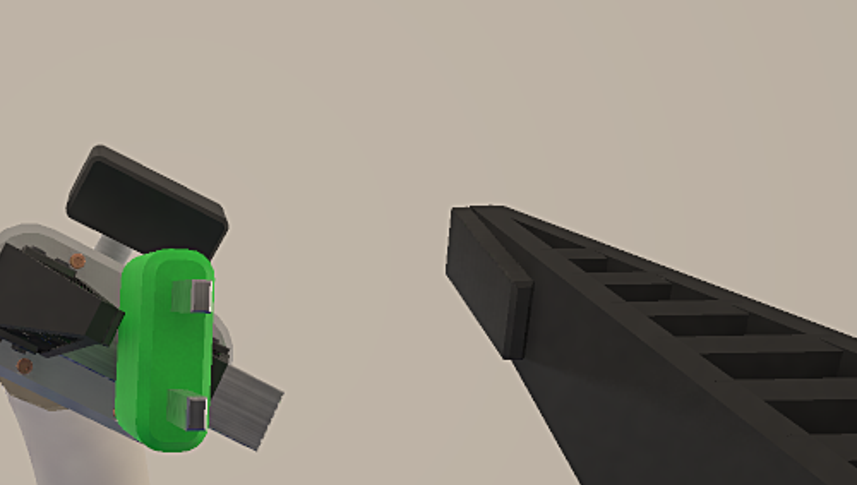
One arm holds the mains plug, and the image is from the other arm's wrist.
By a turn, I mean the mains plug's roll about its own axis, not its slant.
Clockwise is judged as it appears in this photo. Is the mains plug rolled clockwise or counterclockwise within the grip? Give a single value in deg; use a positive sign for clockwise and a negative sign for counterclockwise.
-24

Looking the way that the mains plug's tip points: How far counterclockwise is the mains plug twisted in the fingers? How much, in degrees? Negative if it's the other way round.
-24

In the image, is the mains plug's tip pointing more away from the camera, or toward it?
toward

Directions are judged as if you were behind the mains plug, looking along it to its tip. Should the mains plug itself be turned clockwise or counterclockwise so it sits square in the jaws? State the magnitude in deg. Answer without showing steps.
24° counterclockwise
